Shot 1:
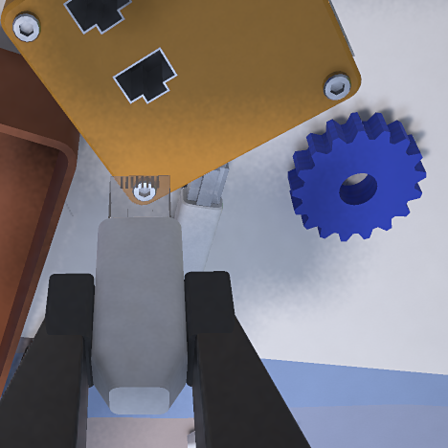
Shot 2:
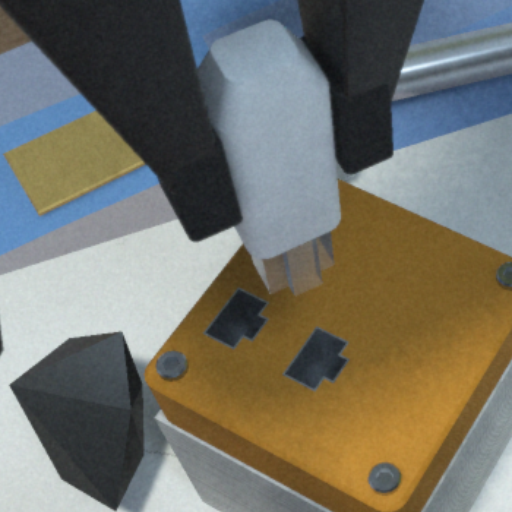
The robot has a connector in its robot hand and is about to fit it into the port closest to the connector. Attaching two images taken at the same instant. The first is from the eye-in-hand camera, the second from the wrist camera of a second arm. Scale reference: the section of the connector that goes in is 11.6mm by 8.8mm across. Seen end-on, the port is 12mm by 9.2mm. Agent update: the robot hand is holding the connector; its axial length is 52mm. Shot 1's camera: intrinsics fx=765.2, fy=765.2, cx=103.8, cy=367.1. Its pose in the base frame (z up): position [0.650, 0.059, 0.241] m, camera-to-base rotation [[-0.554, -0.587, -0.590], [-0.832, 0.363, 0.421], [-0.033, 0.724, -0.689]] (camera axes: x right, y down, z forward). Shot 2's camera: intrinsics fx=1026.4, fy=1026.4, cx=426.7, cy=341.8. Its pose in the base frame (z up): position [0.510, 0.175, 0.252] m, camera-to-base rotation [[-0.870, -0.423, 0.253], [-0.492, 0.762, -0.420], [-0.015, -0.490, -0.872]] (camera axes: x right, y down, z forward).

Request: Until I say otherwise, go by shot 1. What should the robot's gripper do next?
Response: Swing the connector's back end 5° nearer to the camera, pivoting on its tip. Turn it 31° anticlockwise, as seen from its back end. Move the connector 1 mm to the right and 4 mm nearer to the camera. Then guide it straight in.
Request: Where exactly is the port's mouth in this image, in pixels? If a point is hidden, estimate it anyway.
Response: (144, 76)
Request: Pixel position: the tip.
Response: (139, 188)
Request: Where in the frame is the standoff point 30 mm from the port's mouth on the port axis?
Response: (145, 144)
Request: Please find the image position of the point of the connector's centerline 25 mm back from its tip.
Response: (139, 277)
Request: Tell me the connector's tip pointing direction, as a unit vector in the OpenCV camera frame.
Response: [0.03, -0.78, 0.62]
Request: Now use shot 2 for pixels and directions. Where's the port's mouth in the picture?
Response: (316, 358)
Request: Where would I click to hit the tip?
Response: (294, 264)
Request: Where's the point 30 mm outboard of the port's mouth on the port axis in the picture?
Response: (297, 276)
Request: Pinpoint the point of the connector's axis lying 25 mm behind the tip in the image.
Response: (278, 179)
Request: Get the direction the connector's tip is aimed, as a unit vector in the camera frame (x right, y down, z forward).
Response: [-0.03, 0.42, 0.91]
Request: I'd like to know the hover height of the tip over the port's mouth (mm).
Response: 40
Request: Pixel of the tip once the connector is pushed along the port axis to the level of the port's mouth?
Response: (319, 376)
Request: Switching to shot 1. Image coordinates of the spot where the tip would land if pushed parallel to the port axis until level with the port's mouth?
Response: (140, 92)
